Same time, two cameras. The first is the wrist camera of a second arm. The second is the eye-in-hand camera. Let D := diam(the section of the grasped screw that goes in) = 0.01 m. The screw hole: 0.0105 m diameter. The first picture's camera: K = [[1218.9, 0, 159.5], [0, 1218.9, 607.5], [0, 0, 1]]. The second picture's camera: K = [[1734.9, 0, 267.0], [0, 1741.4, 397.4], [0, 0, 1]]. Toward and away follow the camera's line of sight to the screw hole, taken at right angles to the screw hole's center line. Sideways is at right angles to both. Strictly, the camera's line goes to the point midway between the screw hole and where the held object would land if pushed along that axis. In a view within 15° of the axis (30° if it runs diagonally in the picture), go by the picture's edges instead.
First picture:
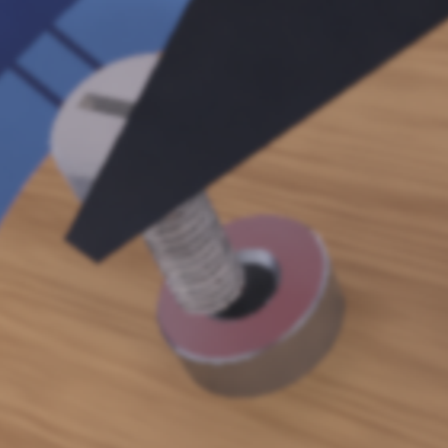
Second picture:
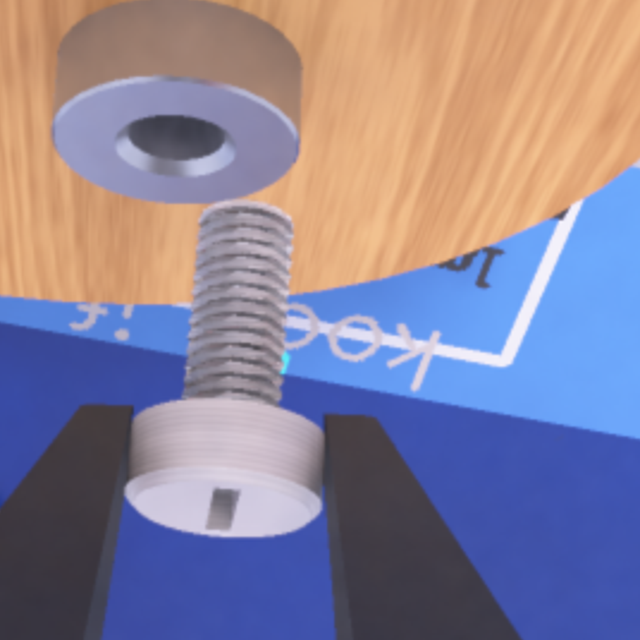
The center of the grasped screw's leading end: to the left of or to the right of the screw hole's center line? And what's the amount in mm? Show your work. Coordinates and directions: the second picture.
Leading end at (246, 220), screw hole at (175, 146)
Gap along the axis ≈ 10.8 mm
Pushed straight in, it lands at (250, 128)
Its miss has a component of 73.7 px right
Scale that way ≈ 9.45 px/mm
Offset = 73.7 / 9.45 = 7.8 mm
Answer: right, 7.8 mm

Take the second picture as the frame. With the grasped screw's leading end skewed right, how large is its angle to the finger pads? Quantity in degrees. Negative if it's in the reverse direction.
2

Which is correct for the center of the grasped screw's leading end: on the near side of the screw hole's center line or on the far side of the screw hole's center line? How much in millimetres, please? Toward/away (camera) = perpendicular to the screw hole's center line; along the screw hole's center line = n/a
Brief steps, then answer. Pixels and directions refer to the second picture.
The second picture: leading end at (246, 220), screw hole at (175, 146)
The first picture: leading end at (210, 287), screw hole at (239, 285)
Let g be the gap along the axis, d the offset away from the second picture's camera, and s the offset to the right in the second picture
s ≈ 7.8 mm
In the second picture it looks 7.0 mm out along the axis: 0.87 g + 0.5 d - 0.01 s = 7.0
In the first picture it looks -3.5 mm across the axis (right is positive): -0.6 d - 0.8 s = -3.5
Solving: g = 10.8 mm, d = -4.6 mm
Answer: near side, 4.6 mm

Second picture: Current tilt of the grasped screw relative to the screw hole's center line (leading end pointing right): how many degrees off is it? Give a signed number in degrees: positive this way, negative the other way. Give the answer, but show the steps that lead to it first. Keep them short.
Leading end at (246, 220)
30 mm back along its center line: (223, 499)
If it were straight, that would be at (236, 499)
The difference has a component of 12.8 px left
At about 10.4 px/mm, that's 12.8 / 10.4 = 1.2 mm
Its tail end leans asin(1.2 / 30) = 2° that way, so its leading end points right
Answer: 2
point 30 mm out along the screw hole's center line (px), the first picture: (159, 134)
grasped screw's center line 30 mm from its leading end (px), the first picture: (124, 116)
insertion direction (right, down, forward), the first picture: [0.39, 0.42, 0.82]
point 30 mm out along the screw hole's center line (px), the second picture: (160, 408)
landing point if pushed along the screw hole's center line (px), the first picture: (237, 334)
